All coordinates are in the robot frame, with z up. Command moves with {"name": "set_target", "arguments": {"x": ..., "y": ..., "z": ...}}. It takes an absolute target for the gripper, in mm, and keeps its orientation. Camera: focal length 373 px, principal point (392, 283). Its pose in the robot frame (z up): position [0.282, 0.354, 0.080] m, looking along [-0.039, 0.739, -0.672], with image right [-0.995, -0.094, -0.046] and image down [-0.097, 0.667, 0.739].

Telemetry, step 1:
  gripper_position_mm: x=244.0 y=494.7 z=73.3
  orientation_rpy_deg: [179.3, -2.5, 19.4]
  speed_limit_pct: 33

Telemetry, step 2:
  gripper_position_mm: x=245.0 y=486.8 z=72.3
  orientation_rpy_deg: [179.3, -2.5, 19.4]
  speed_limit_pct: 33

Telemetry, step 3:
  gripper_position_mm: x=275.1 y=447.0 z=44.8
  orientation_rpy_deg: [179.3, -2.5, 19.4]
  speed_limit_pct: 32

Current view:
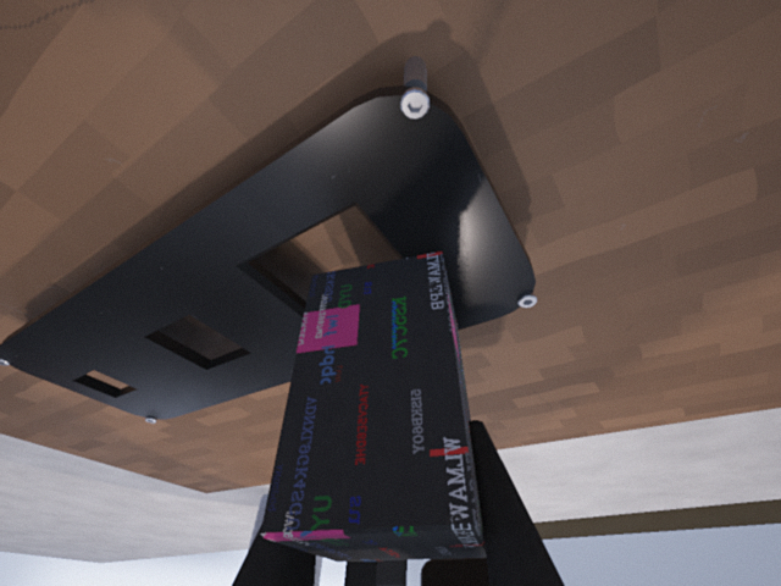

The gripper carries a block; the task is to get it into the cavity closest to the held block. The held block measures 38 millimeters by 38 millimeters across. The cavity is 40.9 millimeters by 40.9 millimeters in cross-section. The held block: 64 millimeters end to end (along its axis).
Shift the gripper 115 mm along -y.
{"name": "set_target", "arguments": {"x": 275.1, "y": 332.0, "z": 44.8}}
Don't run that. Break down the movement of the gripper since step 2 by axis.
x=30.1 y=-39.8 z=-27.5
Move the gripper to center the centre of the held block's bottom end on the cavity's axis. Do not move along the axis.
{"name": "set_target", "arguments": {"x": 291.2, "y": 441.7, "z": 44.8}}
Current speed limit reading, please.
32%
